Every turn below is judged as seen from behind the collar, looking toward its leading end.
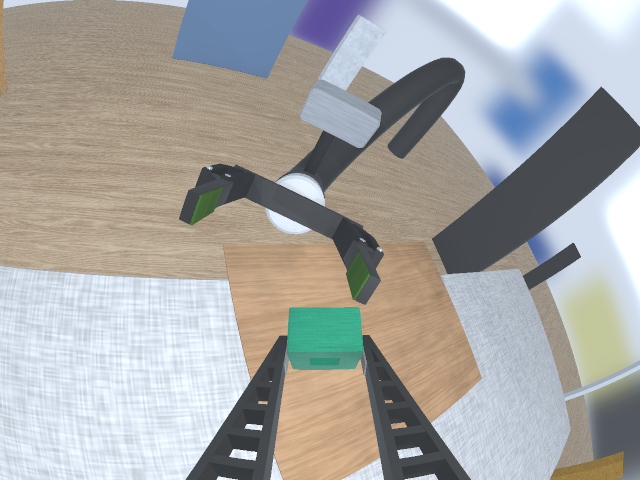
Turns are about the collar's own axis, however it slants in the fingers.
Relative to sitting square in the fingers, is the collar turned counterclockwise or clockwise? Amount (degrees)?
0 degrees
